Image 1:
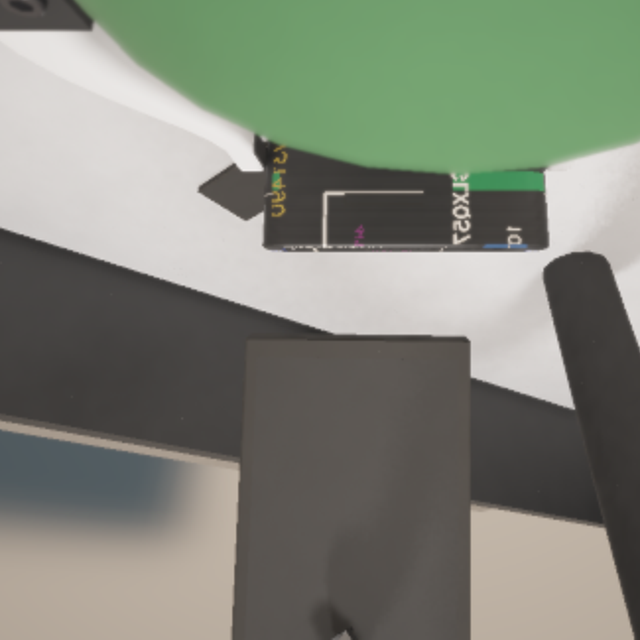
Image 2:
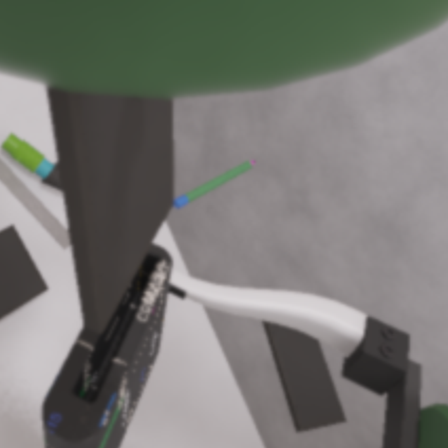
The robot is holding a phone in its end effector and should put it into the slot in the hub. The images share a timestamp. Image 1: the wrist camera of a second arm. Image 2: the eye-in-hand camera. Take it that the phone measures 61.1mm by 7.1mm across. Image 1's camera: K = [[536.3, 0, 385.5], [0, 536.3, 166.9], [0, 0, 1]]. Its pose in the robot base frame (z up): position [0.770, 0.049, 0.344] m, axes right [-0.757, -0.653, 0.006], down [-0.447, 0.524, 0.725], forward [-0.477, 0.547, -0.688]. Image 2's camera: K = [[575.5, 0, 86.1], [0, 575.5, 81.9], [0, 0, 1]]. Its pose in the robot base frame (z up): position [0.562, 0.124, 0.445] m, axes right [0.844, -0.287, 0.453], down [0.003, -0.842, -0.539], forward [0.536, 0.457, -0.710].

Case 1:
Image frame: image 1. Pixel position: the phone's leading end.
[359, 336]
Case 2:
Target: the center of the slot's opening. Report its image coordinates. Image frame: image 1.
[391, 249]
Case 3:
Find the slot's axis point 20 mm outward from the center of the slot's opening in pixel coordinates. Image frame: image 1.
[391, 322]
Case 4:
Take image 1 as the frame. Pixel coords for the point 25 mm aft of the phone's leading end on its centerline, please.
[356, 431]
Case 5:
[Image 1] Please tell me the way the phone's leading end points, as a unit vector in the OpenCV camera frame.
[0.02, -0.99, 0.11]
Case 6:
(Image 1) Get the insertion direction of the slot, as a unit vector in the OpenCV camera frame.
[0.00, -0.97, 0.23]
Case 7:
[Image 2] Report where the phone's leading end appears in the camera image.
[133, 258]
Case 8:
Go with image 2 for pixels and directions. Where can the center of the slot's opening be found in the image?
[120, 317]
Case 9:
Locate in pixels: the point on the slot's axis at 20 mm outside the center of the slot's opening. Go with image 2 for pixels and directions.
[122, 285]
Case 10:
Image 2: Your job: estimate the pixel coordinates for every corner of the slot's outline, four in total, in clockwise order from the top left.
[142, 249], [161, 257], [92, 402], [71, 391]
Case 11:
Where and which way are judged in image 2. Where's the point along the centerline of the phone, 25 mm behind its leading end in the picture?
[129, 208]
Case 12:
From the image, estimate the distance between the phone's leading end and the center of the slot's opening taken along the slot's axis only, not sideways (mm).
23.9
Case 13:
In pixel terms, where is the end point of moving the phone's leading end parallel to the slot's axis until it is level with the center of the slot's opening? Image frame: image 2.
[129, 297]
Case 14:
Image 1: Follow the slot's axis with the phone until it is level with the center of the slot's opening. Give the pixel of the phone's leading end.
[360, 249]
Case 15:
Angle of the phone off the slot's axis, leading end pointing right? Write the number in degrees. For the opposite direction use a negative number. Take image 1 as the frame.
+1
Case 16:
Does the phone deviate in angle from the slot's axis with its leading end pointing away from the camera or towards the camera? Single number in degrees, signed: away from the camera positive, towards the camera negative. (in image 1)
-7
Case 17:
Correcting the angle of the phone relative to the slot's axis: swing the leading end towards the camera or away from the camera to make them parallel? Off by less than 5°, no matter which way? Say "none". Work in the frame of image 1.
away
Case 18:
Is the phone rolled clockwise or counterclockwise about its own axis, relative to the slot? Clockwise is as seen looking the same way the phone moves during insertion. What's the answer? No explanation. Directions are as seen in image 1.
clockwise
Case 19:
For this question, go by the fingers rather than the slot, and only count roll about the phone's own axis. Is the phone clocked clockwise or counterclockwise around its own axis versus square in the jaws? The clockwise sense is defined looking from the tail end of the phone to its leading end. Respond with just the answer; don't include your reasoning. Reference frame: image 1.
clockwise
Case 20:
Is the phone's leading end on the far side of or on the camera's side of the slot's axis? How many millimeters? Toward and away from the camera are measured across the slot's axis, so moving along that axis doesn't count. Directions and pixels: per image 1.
0.4 mm to the far side
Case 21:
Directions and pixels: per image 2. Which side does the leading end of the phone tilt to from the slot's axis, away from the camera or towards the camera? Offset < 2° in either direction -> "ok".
towards
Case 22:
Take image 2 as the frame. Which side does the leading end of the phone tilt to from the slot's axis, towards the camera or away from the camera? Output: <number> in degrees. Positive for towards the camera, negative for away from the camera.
+3
